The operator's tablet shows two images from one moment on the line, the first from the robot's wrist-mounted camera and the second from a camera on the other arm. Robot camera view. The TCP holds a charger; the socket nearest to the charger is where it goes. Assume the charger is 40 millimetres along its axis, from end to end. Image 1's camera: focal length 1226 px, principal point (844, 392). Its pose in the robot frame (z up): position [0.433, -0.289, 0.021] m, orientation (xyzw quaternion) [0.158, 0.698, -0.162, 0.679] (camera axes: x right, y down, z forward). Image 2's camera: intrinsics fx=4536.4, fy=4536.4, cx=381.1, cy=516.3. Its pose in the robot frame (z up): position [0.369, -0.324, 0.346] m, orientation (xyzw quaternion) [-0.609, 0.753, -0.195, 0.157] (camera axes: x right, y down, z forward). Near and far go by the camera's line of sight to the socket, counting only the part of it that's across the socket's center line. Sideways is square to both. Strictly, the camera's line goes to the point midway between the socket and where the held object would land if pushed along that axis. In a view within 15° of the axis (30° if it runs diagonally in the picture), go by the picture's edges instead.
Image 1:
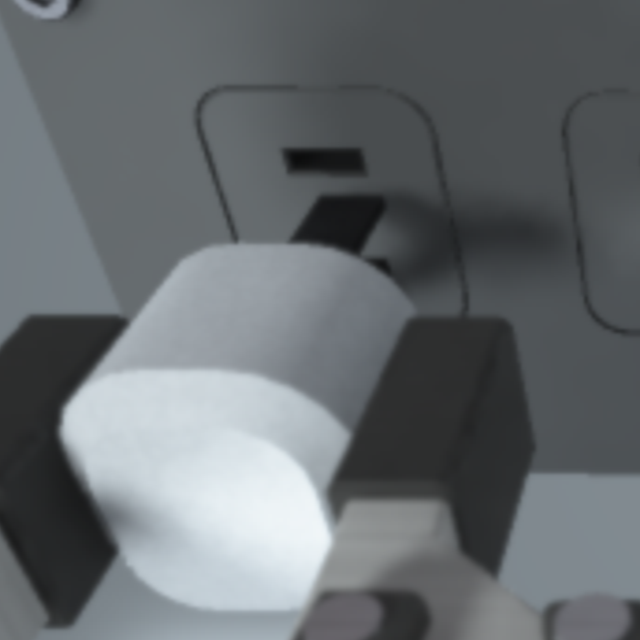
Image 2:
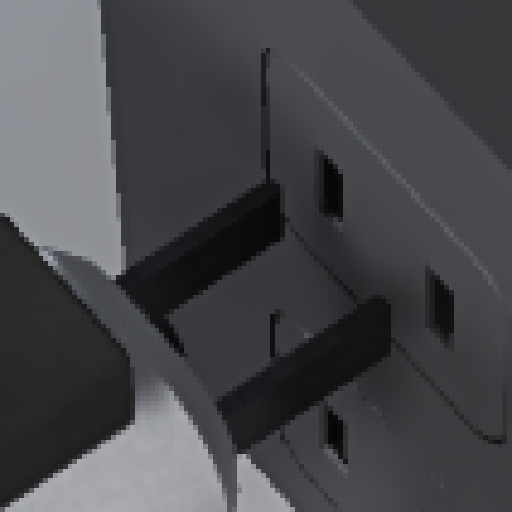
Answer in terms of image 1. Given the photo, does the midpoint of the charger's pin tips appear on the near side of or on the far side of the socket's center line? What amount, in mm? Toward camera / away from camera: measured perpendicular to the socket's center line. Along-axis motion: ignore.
far side, 0.5 mm

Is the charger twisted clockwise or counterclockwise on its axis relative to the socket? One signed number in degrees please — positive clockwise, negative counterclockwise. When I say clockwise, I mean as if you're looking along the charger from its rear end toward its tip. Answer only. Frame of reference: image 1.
-1

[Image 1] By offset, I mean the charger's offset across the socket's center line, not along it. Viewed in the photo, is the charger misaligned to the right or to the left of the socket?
Right
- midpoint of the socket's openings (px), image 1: (339, 217)
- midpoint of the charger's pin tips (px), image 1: (368, 254)
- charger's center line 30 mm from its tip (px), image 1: (263, 442)
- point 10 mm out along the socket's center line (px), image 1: (307, 269)
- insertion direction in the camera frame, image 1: [-0.01, -0.62, 0.79]
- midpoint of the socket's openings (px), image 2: (384, 249)
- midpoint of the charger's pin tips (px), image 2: (333, 263)
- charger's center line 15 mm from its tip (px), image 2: (167, 372)
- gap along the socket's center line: 2.4 mm
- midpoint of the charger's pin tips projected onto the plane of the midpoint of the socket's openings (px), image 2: (360, 246)
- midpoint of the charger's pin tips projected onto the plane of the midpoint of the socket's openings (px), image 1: (375, 241)
